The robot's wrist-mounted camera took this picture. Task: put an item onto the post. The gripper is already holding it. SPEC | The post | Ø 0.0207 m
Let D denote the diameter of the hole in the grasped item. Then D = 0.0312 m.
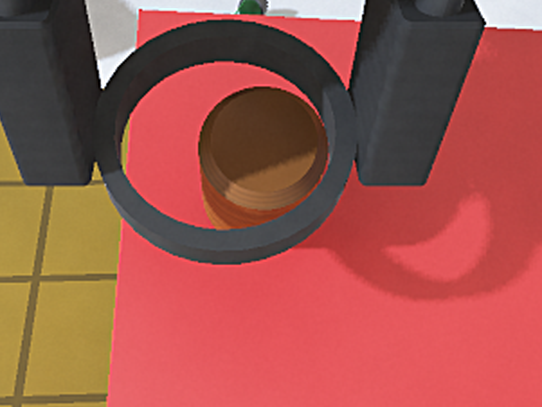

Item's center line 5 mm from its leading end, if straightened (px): [225, 132]
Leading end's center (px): [225, 149]
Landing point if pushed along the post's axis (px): [225, 157]
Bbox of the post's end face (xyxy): [210, 90, 317, 191]
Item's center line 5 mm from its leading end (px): [225, 128]
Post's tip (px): [264, 140]
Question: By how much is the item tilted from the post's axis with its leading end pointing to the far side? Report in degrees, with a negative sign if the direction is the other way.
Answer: -7
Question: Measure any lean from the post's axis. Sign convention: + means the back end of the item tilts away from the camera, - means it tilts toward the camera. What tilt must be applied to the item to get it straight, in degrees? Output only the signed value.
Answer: -7
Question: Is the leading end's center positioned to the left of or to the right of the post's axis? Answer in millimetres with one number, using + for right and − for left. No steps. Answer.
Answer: -6
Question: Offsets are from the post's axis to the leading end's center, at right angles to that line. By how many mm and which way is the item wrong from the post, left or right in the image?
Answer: 6 mm left
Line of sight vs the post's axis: 28 degrees
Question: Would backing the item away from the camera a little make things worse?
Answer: No
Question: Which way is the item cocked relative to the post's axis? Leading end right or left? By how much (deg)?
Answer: 0 degrees
